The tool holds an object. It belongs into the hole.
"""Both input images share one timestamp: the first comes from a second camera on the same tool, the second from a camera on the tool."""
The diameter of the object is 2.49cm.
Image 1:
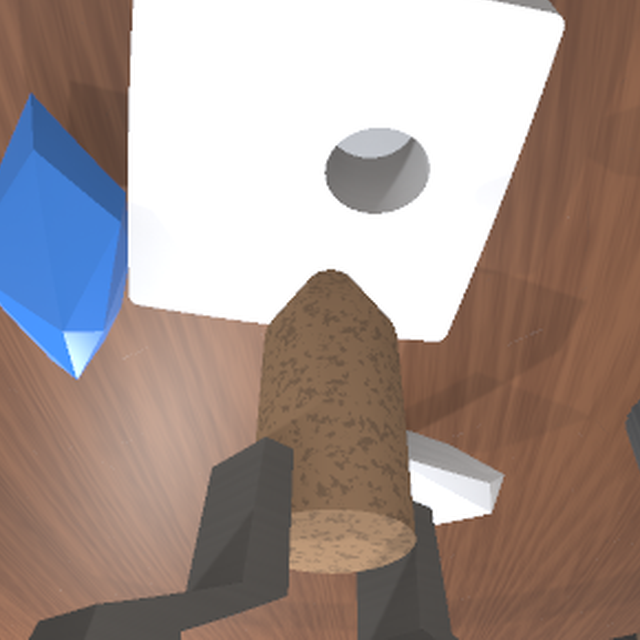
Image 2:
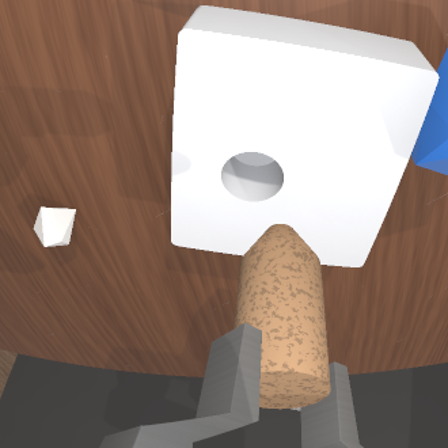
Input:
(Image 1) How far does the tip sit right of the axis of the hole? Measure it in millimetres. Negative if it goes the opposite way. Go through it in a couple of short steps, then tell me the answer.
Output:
Tip at [330, 286], hole at [377, 172]
Gap along the axis ≈ 35.3 mm
Pushed straight in, it lands at [329, 184]
Its miss has a component of 48.7 px left
Scale that way ≈ 4.12 px/mm
Offset = 48.7 / 4.12 = 11.8 mm
Final answer: -11.8
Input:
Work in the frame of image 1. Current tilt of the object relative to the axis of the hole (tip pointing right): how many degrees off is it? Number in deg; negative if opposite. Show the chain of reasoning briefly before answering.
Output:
Tip at [330, 286]
50 mm back along its center line: [331, 508]
If it were straight, that would be at [332, 508]
The difference has a component of 0.9 px left
At about 6.49 px/mm, that's 0.9 / 6.49 = 0.1 mm
Its back end leans asin(0.1 / 50) = 0° that way
Final answer: 0
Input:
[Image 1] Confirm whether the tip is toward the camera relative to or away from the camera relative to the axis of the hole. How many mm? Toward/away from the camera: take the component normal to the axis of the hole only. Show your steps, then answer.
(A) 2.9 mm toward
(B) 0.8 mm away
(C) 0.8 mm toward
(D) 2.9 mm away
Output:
Image 1: tip at [330, 286], hole at [377, 172]
Image 2: tip at [280, 234], hole at [252, 177]
Let g be the gap along the axis, d the offset away from image 1's camera, and s the offset to the right in image 1
s ≈ -11.8 mm
In image 1 it looks 22.2 mm out along the axis: 0.58 g + 0.81 d + 0.05 s = 22.2
In image 2 it looks 17.9 mm out along the axis: 0.62 g - 0.77 d + 0.15 s = 17.9
Solving: g = 35.3 mm, d = 2.9 mm
Final answer: D
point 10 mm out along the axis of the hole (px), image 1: [380, 197]
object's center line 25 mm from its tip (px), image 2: [280, 294]
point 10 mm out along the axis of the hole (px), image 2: [250, 193]
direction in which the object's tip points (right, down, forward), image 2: [0.00, -0.52, 0.85]
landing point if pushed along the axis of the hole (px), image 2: [281, 170]
